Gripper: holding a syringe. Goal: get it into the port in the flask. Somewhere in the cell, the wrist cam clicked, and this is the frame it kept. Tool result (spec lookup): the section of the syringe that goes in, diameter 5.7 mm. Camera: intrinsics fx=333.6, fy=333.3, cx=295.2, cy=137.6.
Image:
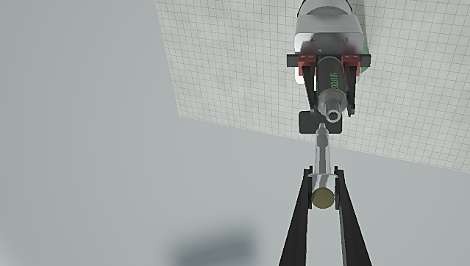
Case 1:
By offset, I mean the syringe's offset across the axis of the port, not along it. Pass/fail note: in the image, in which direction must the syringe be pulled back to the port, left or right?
Right

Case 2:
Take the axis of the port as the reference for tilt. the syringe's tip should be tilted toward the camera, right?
yes

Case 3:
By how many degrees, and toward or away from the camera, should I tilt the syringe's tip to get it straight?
14 degrees, toward the camera.

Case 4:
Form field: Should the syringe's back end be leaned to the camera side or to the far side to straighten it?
The back end should be leaned 14° to the far side.

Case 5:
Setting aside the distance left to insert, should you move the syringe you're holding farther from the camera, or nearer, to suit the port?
Nearer

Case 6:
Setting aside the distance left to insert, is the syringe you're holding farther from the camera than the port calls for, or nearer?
Farther

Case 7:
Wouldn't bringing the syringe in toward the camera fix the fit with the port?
Yes
